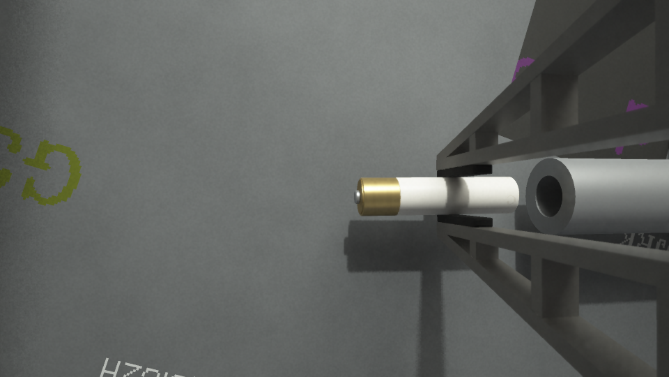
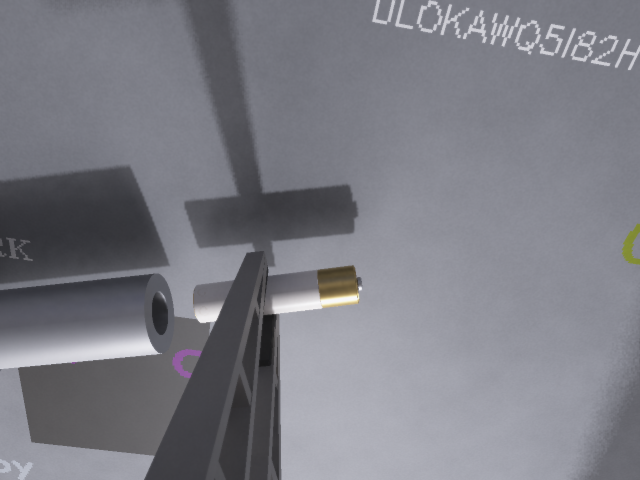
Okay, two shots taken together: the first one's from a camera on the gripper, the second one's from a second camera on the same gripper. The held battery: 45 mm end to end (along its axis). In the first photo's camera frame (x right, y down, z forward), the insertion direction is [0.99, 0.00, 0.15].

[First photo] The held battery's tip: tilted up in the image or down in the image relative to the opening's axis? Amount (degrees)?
0.5° up
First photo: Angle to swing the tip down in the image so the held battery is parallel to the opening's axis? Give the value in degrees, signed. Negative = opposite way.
+0.5
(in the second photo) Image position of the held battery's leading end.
(198, 303)
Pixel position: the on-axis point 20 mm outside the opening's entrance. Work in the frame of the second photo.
(232, 305)
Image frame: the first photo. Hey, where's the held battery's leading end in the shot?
(510, 195)
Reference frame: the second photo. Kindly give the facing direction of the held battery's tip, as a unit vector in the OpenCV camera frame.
[-0.99, 0.13, 0.07]
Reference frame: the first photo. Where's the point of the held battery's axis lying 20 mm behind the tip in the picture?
(443, 196)
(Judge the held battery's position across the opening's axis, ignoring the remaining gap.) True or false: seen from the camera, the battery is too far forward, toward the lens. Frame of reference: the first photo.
False
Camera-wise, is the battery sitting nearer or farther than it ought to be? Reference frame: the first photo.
farther
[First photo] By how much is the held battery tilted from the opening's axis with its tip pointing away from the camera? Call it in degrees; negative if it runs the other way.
-1.3
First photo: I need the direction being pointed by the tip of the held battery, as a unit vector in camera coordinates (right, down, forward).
[0.99, -0.01, 0.13]
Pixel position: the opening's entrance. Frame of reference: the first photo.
(548, 196)
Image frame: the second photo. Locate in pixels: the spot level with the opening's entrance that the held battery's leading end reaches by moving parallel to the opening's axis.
(163, 307)
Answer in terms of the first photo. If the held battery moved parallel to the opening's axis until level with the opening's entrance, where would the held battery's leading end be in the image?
(542, 195)
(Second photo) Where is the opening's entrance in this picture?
(160, 313)
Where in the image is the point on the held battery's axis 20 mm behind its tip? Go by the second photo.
(269, 294)
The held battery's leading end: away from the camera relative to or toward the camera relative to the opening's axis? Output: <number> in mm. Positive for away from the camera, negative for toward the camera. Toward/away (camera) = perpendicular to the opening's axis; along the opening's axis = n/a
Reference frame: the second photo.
+2.4
